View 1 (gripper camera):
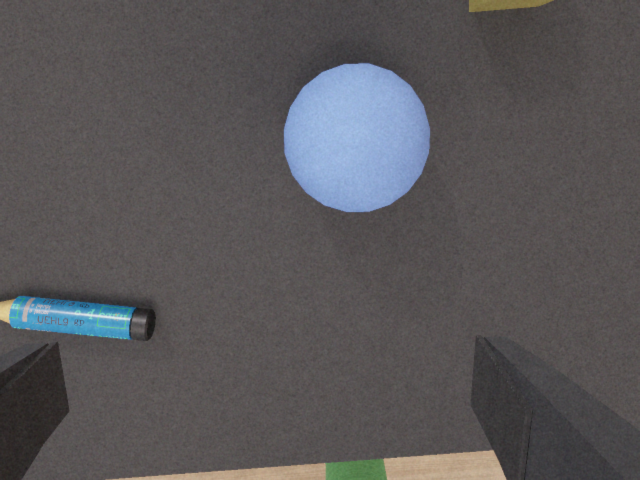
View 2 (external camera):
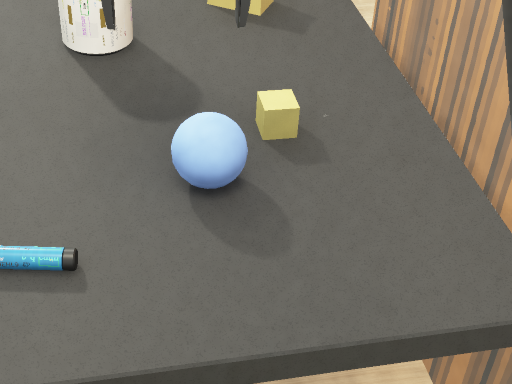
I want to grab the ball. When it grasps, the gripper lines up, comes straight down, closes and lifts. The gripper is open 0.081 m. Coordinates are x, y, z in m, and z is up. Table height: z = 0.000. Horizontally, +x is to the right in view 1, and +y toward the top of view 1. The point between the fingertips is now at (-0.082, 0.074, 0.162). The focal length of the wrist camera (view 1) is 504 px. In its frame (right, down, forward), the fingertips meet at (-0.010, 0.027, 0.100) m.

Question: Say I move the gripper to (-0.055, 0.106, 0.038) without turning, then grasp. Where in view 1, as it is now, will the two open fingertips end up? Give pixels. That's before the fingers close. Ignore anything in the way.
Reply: (260, 150) and (454, 147)

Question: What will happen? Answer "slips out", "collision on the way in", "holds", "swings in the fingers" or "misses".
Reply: holds
